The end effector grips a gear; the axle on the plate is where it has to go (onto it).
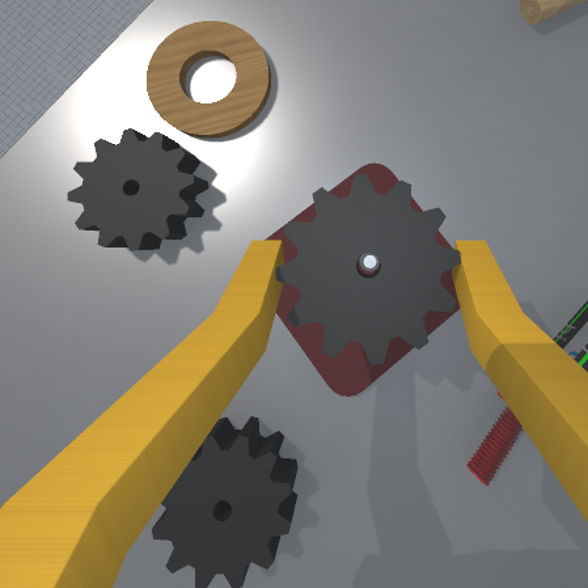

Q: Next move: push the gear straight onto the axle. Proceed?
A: Not yet. Swing the gear's back end 2 deg right, pivoting on its leading end. Shift the gear 1 mm right. Then slide it straight on.
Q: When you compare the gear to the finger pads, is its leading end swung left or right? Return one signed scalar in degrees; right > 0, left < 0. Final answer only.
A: 0
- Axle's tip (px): (370,261)
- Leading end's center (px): (368,263)
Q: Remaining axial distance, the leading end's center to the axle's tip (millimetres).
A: Can't tell exactly when looking along the axis: about 0 to 11 mm. A side view would help.
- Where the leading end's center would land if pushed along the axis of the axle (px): (367,262)
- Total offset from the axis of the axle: 1 mm
